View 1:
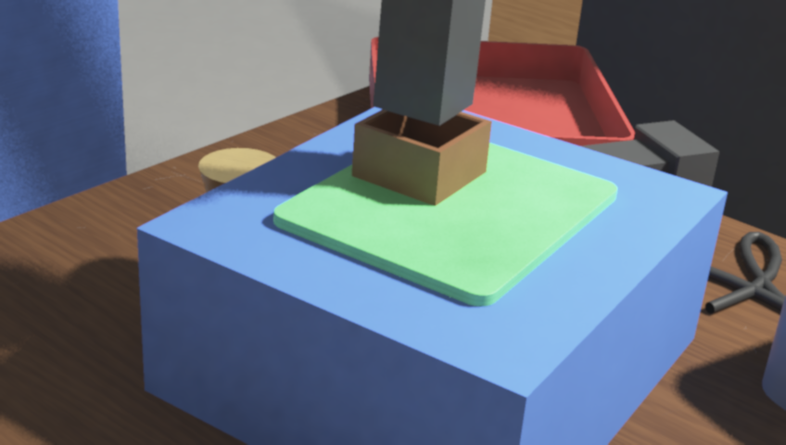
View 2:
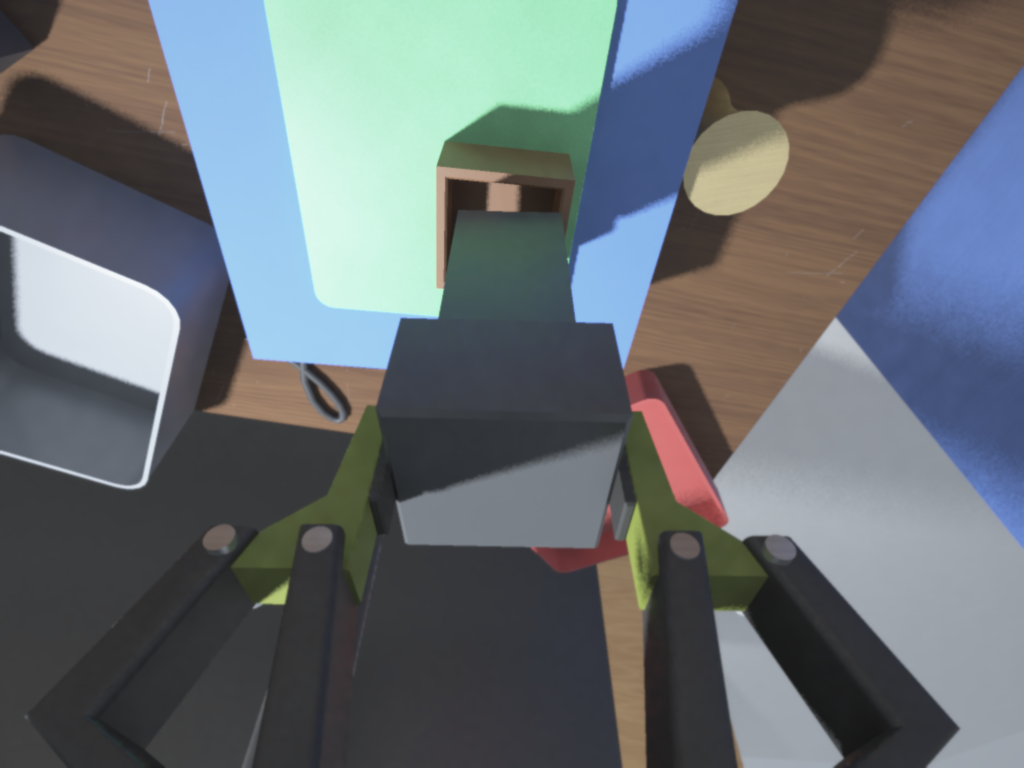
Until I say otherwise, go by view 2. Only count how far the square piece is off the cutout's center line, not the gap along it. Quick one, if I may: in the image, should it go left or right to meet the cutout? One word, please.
left
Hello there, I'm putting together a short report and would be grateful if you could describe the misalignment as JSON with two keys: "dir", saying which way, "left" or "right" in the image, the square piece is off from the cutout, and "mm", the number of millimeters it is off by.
{"dir": "right", "mm": 3}
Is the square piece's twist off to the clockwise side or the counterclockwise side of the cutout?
counterclockwise
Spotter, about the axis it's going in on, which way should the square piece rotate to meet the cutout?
Clockwise
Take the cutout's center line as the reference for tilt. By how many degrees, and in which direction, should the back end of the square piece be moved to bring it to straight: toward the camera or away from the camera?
2°, toward the camera
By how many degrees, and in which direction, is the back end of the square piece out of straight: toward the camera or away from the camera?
2°, away from the camera
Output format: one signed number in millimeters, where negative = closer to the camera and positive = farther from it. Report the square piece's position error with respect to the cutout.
4
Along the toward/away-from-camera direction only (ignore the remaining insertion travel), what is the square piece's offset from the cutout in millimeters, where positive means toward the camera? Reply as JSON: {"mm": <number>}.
{"mm": -4}
